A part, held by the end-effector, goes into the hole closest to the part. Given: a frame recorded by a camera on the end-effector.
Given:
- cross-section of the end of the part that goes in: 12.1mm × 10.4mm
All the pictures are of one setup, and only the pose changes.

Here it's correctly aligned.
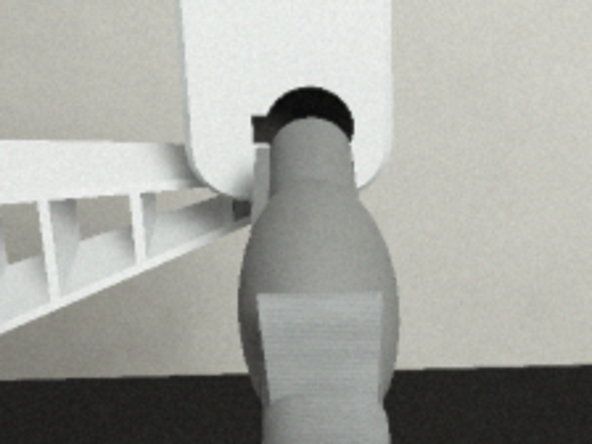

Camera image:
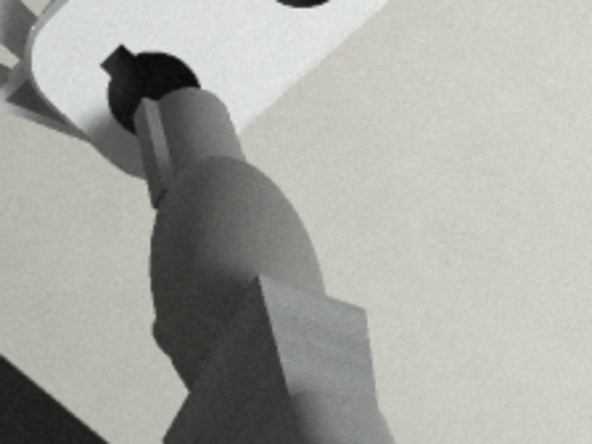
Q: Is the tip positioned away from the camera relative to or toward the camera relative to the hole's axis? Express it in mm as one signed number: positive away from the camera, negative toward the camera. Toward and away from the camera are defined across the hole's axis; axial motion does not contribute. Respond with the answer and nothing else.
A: 1.9
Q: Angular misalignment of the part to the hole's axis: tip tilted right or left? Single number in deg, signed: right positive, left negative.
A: -12
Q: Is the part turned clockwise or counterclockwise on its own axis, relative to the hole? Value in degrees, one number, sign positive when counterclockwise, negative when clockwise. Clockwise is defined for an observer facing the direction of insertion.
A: 19
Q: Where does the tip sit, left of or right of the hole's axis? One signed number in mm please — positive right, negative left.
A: 4.8
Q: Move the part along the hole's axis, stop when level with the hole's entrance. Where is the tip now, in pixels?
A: (189, 119)
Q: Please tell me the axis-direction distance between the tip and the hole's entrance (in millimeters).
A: 1.7 mm
